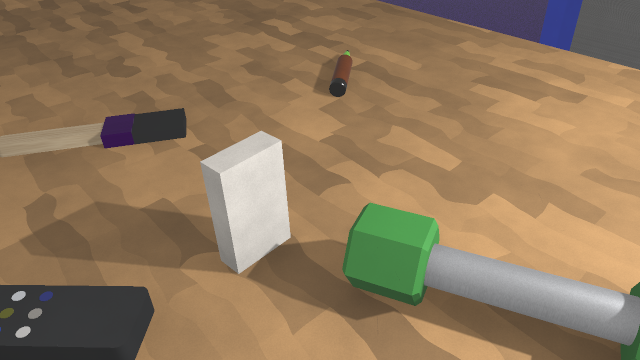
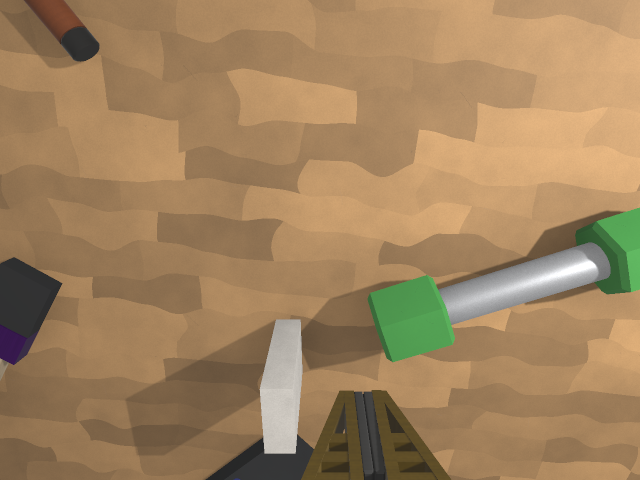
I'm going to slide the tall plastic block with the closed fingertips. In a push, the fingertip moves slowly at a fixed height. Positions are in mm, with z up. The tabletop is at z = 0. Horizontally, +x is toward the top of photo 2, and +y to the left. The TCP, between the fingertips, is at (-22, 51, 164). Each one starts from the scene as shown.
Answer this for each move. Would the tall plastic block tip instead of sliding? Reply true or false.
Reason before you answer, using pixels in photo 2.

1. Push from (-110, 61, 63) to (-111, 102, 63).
Center of mass: (284, 378)
Path: (323, 405) to (254, 405)
The push is 63 mm up, and the edge of the base is 9 mm past the center of mass.
Tipping takes table friction over about 0.1, and most tables have more.
Answer: true

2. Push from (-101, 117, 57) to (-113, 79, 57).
Center of mass: (284, 378)
Path: (229, 384) to (293, 401)
The push is 57 mm up, and the edge of the base is 10 mm past the center of mass.
Tipping takes table friction over about 0.2, and most tables have more.
Answer: true
